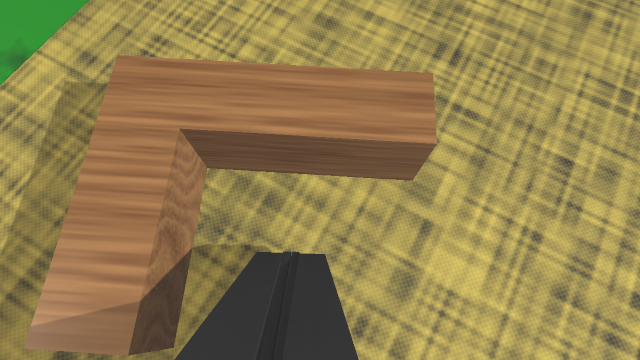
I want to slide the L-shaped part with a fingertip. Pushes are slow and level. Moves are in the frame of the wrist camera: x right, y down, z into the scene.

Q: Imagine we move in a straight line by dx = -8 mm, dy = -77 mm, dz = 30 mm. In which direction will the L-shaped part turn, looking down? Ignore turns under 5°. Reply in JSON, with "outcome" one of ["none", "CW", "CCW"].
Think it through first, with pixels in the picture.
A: The push goes from (291, 266) to (274, 25).
In the picture, it goes mostly up.
The center of mass is at (226, 162). Projected to the push's height, it's at (229, 167).
The push's line passes right of the center of mass.
Pushing up, right of the center of mass, turns it counterclockwise.
Answer: {"outcome": "CCW"}

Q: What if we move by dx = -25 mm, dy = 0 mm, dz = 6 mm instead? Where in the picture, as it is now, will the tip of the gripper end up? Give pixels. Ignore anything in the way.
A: (206, 262)
